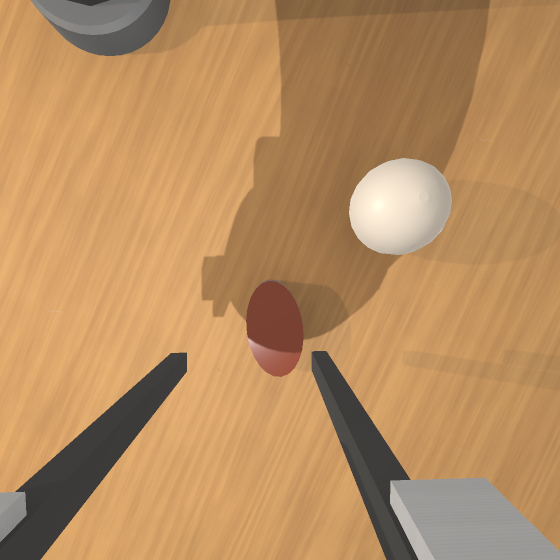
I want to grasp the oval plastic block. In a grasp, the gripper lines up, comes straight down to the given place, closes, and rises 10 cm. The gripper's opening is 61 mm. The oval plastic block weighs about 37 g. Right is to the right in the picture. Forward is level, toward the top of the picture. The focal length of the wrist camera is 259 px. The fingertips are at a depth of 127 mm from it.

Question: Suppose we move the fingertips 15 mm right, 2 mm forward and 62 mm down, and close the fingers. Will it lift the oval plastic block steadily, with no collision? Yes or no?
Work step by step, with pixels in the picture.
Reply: Open fingertips: (234, 327) and (317, 326)
Their height above the table: 10 mm
Way in: clear.
The fingers overlap it by 10 mm from their tips.
Width at the pads: 39 mm
Once gripped, the pads press on it head-on.
Weight: about 37 g
Center of mass: (274, 326), 1 mm horizontally from the middle of where it's gripped
The pads can hold that.
Answer: Yes

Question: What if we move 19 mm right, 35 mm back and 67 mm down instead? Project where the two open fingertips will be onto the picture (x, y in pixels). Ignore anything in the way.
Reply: (242, 373) and (322, 372)

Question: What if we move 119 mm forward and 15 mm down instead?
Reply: (191, 126) and (308, 129)

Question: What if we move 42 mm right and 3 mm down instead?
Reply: (273, 358) and (391, 357)

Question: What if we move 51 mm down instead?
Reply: (210, 334) and (299, 333)

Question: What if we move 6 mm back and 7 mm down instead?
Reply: (191, 367) and (309, 366)

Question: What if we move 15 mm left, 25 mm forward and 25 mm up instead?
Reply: (125, 324) and (285, 323)

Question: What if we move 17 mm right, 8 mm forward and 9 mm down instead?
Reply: (224, 340) and (339, 339)

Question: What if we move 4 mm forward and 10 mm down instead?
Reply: (192, 347) and (308, 346)
